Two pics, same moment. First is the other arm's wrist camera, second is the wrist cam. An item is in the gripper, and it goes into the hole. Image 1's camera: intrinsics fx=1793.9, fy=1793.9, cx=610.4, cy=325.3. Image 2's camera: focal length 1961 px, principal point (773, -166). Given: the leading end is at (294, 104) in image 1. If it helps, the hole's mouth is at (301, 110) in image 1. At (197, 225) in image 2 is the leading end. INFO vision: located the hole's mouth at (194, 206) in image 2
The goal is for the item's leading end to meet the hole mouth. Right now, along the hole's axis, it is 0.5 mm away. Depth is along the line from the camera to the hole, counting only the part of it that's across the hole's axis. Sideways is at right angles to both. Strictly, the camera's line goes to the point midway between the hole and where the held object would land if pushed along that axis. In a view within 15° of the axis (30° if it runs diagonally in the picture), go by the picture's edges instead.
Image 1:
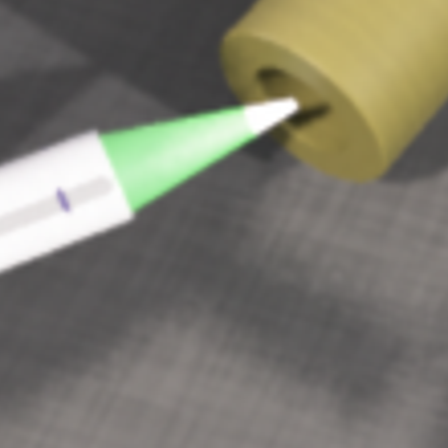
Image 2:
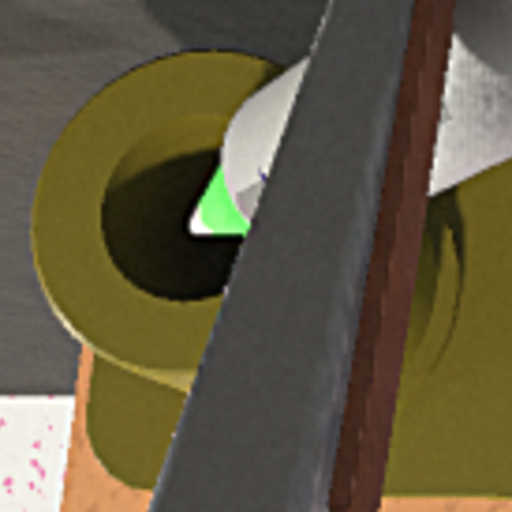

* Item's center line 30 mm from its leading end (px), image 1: (61, 194)
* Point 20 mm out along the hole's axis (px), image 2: (117, 150)
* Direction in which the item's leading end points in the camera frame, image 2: [-0.54, 0.34, 0.77]
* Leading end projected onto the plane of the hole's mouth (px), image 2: (199, 226)
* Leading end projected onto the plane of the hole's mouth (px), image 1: (296, 101)

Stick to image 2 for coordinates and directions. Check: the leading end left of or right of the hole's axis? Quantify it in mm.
Right, 0.5 mm

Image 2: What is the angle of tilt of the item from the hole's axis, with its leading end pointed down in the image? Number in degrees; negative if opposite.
2

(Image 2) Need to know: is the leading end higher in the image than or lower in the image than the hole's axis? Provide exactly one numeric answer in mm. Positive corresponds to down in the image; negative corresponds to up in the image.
1.5

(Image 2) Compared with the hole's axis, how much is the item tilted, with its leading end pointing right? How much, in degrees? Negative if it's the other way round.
-32

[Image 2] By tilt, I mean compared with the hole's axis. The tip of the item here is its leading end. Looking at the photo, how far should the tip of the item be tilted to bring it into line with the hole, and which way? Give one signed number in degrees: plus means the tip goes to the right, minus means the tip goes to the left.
32°

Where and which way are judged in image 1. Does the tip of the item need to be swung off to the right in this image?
No.

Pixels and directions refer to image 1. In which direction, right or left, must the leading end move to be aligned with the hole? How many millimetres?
Right, 1.2 mm

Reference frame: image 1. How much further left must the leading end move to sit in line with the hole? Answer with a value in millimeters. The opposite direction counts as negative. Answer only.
-1.2
